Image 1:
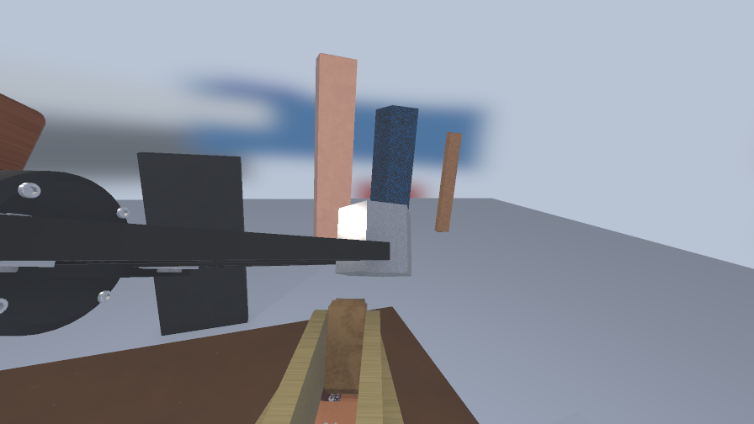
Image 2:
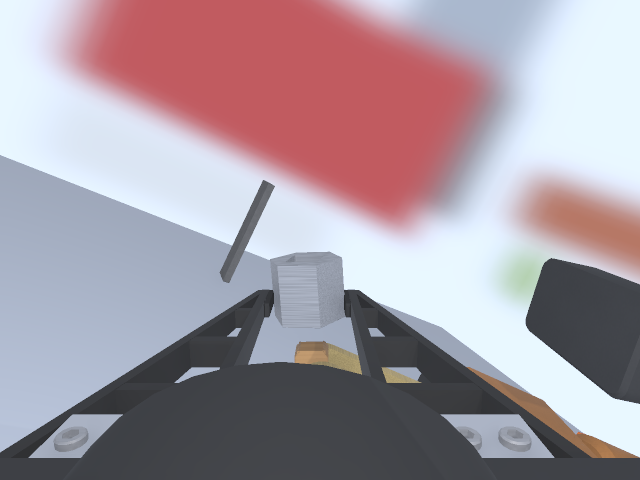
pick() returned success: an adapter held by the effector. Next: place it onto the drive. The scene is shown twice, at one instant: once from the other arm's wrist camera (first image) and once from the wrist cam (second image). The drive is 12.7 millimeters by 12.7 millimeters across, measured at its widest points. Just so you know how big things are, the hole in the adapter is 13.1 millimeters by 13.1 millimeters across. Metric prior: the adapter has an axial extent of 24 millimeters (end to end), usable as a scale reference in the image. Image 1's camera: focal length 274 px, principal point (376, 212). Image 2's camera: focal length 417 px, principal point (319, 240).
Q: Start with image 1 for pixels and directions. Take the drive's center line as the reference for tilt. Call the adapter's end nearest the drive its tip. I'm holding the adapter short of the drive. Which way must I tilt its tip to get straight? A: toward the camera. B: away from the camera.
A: B
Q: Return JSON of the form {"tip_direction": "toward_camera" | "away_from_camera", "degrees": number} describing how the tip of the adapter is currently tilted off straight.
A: {"tip_direction": "toward_camera", "degrees": 2}
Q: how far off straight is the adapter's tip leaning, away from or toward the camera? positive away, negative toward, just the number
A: -2°
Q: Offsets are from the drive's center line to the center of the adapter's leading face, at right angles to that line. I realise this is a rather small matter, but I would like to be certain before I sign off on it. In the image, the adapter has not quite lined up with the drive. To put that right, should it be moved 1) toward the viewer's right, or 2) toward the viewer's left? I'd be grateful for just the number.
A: 2
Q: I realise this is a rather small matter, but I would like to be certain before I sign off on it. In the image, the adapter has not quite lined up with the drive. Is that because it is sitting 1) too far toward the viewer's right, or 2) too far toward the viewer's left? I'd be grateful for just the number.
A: 1
